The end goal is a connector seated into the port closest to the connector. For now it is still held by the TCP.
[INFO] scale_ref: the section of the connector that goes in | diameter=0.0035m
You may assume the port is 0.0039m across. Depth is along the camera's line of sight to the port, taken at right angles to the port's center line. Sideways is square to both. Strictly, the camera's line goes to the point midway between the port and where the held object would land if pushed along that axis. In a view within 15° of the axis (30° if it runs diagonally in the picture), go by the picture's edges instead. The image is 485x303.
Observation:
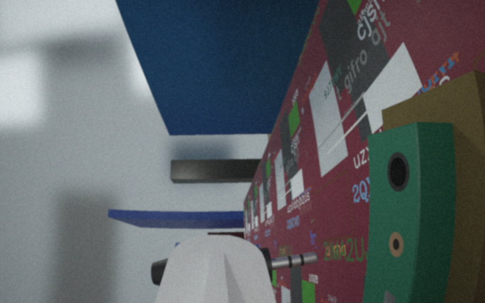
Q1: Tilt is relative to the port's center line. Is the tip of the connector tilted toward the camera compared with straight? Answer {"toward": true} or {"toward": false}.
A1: {"toward": true}

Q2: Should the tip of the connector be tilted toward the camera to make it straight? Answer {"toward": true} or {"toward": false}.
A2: {"toward": false}

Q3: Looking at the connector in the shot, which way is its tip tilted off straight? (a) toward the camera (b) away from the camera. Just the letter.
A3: a

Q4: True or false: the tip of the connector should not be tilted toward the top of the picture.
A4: True

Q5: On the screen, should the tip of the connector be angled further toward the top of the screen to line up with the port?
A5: No

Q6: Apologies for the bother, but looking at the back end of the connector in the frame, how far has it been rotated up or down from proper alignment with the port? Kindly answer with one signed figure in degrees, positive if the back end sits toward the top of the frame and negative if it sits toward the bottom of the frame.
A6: -4°
